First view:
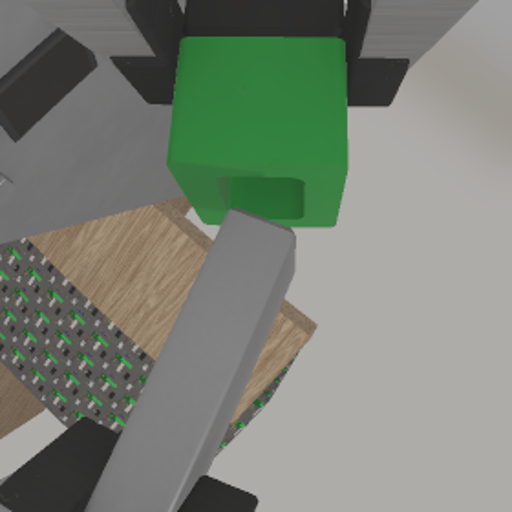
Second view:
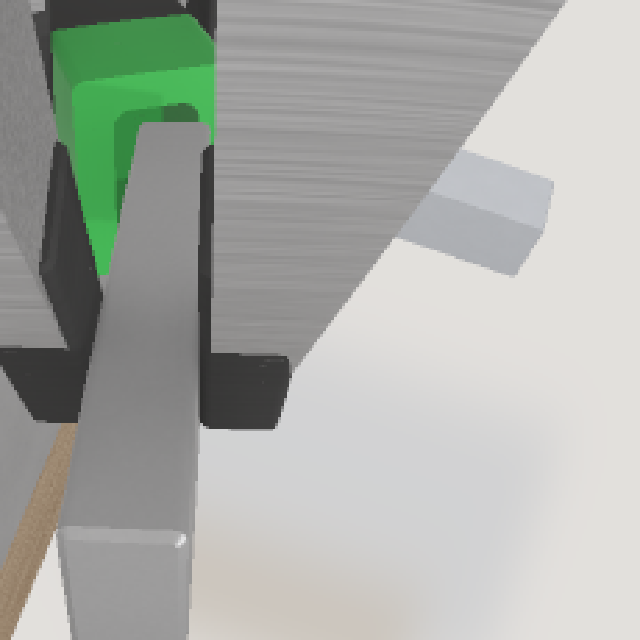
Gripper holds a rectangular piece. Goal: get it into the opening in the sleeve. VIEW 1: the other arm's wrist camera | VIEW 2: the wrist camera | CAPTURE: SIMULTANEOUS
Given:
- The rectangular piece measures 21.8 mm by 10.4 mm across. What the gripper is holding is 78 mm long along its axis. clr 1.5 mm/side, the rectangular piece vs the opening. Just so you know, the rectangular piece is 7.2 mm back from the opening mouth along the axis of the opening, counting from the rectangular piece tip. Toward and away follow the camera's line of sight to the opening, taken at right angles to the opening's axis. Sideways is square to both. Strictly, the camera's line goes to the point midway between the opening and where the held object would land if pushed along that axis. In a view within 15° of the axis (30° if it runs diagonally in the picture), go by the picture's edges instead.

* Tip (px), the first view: (266, 240)
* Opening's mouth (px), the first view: (263, 200)
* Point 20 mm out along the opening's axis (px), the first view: (259, 322)
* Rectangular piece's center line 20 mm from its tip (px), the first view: (213, 357)
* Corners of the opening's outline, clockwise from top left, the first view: (212, 175), (305, 177), (304, 219), (231, 218)
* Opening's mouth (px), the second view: (156, 175)
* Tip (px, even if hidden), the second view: (175, 186)
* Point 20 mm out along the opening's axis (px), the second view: (196, 248)
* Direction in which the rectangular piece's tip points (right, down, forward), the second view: [0.06, -0.64, 0.76]
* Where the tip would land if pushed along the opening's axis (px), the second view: (161, 162)
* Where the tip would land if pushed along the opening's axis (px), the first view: (267, 196)
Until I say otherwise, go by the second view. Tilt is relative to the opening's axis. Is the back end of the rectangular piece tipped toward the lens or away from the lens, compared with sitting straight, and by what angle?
Toward the lens, 14.5°
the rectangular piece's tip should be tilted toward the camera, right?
yes
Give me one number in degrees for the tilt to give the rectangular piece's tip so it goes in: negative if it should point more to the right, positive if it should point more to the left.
+15.9°
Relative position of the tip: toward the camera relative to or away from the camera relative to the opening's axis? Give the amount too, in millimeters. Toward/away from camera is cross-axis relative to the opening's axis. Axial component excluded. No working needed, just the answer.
Toward, 2 mm
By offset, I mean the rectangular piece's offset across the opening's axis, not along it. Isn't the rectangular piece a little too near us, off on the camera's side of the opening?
Yes
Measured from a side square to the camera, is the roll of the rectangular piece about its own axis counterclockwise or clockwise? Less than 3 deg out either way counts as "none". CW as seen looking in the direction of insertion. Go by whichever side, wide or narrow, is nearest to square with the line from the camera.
Counterclockwise
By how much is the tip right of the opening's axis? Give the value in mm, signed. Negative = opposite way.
2
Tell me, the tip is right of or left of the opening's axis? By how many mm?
Right, 2 mm
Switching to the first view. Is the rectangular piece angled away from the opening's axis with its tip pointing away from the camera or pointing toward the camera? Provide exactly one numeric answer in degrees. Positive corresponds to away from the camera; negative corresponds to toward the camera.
5.1
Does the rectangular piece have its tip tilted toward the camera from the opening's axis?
No
